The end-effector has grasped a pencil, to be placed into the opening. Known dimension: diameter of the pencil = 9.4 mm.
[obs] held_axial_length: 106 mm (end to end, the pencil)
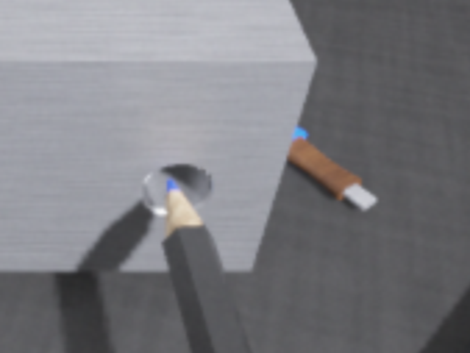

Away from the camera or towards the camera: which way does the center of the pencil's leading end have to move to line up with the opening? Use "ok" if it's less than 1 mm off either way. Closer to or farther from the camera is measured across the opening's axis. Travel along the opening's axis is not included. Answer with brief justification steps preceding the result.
Leading end at [169, 181], opening at [177, 190]
Gap along the axis ≈ 0.6 mm
Pushed straight in, it lands at [168, 178]
Its miss has a component of 12.9 px towards the camera
Scale that way ≈ 3.59 px/mm
Offset = 12.9 / 3.59 = 3.6 mm
Final answer: Away
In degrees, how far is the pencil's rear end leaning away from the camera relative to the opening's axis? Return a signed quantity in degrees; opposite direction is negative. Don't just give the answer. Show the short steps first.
If it were straight, the pencil would be seen about 46° from end-on
It's seen about 49° from end-on
Its rear end leans 49 - 46 = 3° away from the camera, so its leading end points towards the camera
Final answer: +3
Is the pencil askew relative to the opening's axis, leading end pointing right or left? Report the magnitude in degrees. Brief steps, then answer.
Leading end at [169, 181]
30 mm back along its center line: [210, 316]
If it were straight, that would be at [192, 314]
The difference has a component of 17.2 px right
At about 6.32 px/mm, that's 17.2 / 6.32 = 2.7 mm
Its rear end leans asin(2.7 / 30) = 5° that way, so its leading end points left
Final answer: Left, 5°
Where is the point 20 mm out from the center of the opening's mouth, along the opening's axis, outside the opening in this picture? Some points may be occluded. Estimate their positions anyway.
[192, 273]
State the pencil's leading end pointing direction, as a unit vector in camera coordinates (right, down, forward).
[-0.10, -0.70, 0.71]
